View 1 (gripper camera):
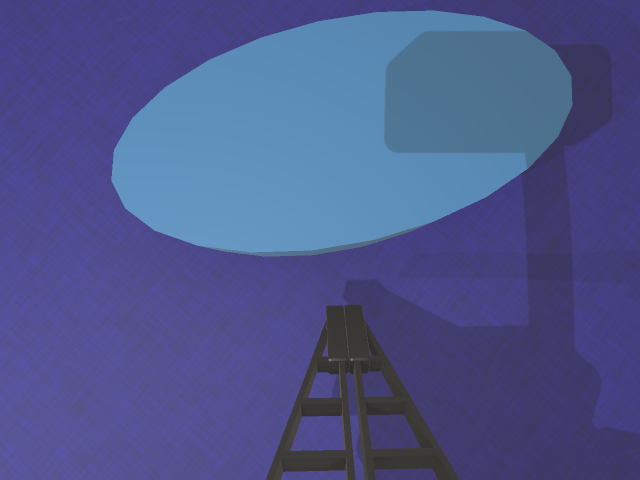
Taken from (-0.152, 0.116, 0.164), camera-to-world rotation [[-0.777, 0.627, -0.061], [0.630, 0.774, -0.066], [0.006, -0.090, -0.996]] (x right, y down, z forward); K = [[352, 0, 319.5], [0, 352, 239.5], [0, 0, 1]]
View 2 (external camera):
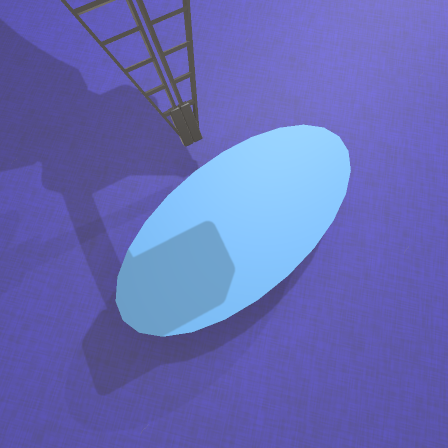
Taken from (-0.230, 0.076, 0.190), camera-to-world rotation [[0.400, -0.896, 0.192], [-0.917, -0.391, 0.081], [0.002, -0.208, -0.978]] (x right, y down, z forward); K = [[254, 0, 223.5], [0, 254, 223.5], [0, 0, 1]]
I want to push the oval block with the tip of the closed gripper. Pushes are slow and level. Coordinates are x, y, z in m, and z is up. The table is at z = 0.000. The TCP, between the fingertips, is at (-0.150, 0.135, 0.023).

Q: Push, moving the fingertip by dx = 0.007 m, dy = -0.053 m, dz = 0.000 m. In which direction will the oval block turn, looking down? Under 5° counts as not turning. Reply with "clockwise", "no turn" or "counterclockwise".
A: clockwise

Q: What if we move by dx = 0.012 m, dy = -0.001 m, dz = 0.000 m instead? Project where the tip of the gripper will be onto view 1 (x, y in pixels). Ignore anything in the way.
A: (318, 328)

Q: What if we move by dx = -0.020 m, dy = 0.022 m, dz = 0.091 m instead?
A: (607, 418)

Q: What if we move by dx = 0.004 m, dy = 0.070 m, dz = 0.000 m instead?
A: (452, 462)

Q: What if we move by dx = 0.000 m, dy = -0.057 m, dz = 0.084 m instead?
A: (165, 101)

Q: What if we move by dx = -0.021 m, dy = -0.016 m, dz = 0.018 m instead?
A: (363, 243)

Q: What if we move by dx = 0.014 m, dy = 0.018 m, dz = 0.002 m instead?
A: (345, 372)

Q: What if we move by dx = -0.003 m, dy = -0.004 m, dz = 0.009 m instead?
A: (345, 300)
